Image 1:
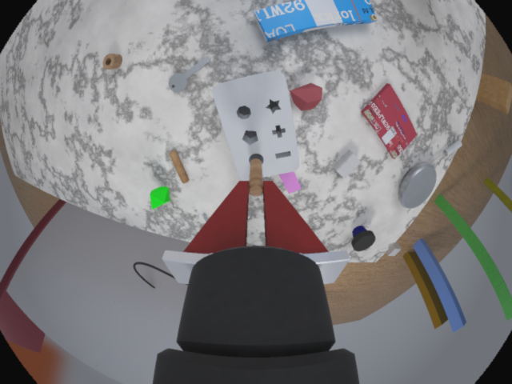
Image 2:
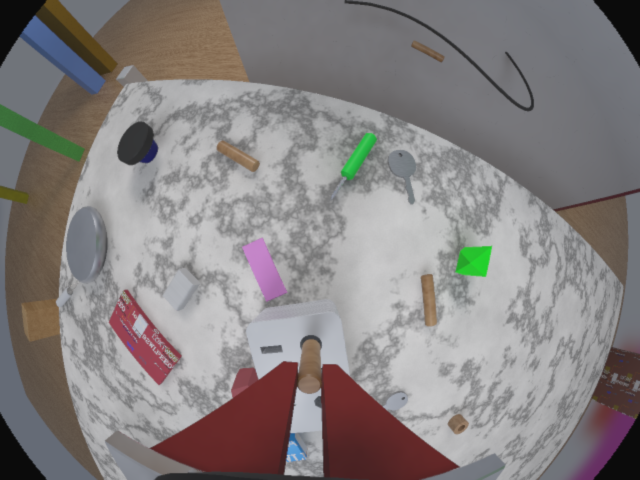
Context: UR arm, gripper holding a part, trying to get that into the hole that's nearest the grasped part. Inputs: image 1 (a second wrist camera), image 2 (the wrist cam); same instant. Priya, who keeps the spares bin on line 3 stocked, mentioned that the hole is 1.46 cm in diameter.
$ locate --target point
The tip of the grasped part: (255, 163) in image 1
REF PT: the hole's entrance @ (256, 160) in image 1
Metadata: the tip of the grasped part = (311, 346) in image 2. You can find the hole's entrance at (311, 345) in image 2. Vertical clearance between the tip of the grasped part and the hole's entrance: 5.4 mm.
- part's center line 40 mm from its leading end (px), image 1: (255, 186)
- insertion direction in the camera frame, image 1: [0.00, -0.58, 0.82]
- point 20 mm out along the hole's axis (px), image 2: (310, 358)
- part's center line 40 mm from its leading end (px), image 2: (309, 378)
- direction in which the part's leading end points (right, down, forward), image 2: [-0.01, 0.07, 1.00]
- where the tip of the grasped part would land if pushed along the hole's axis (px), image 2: (311, 343)
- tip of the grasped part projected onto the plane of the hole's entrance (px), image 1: (255, 161)
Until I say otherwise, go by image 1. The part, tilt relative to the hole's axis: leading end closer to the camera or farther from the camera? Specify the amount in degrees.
0 degrees
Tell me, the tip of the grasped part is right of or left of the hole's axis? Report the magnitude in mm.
0 mm
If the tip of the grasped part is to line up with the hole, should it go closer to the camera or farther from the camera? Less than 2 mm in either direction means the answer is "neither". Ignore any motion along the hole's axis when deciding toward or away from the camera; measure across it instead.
neither
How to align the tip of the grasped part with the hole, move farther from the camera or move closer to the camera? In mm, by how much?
closer, 1 mm
